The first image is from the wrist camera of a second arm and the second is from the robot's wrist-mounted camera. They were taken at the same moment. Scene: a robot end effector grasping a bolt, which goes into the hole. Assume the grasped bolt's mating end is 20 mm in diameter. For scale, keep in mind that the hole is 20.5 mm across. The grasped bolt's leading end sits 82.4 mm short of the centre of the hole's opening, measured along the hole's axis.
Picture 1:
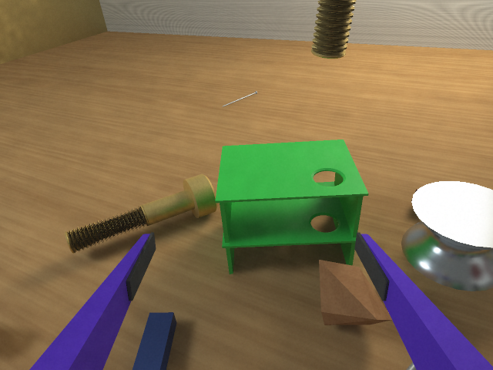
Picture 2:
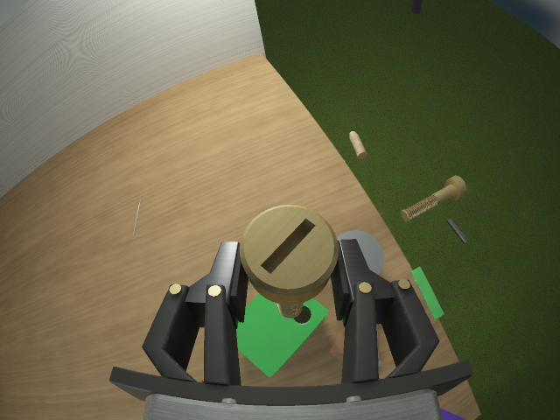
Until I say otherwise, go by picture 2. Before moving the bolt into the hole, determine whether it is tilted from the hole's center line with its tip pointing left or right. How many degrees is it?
Left, 5.3°

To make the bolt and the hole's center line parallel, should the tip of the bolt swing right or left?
Right

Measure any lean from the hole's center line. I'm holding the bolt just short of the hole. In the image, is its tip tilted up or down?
Down

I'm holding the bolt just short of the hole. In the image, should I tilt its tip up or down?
Up
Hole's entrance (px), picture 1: (328, 177)
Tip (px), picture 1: (327, 53)
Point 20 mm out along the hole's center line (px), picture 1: (330, 151)
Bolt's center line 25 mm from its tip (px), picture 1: (336, 4)
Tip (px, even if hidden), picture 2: (289, 307)
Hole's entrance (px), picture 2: (301, 314)
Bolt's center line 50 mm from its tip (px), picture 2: (289, 292)
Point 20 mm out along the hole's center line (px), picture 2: (300, 312)
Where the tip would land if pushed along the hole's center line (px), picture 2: (297, 316)
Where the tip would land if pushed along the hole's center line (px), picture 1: (320, 175)

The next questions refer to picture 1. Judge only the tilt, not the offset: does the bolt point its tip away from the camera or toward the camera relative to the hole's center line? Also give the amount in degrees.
Away, 0.8°
